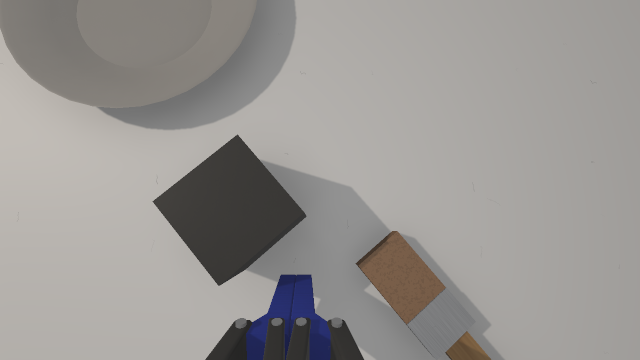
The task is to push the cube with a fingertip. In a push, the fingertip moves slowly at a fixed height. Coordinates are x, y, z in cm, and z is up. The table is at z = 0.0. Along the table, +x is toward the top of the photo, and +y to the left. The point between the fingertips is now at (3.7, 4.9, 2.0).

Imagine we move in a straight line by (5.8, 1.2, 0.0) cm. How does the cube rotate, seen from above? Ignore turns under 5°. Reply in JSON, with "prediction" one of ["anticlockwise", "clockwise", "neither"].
{"prediction": "anticlockwise"}

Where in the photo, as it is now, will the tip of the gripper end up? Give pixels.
(278, 193)

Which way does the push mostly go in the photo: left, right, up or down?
up

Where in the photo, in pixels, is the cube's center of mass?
(241, 210)
